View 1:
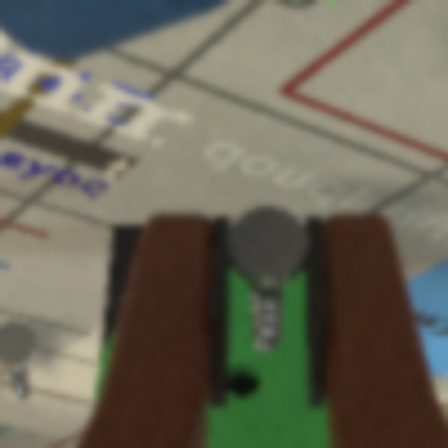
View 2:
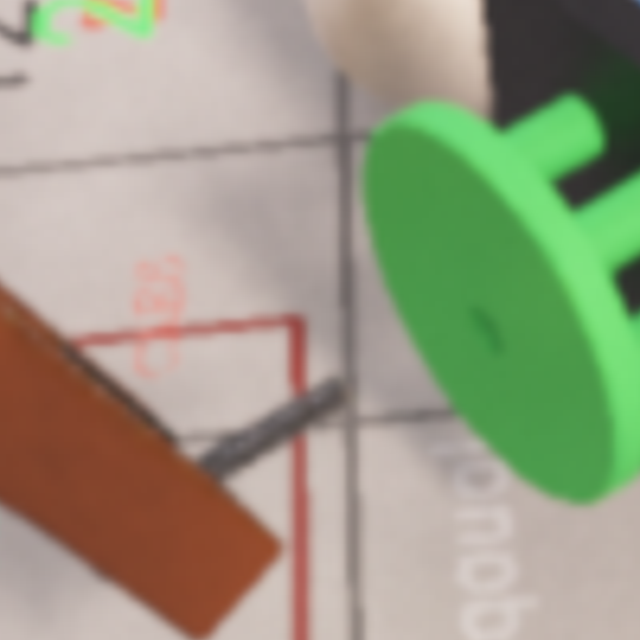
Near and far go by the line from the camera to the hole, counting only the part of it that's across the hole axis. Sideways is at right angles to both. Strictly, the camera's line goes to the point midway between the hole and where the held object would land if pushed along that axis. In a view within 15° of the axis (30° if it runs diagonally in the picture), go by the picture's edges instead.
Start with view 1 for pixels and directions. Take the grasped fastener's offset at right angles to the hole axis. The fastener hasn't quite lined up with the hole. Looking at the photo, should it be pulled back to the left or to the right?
It should be pulled back to the left.

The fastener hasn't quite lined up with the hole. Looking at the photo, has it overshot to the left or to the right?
It has overshot to the right.

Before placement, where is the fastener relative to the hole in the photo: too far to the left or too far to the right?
It's too far to the right.
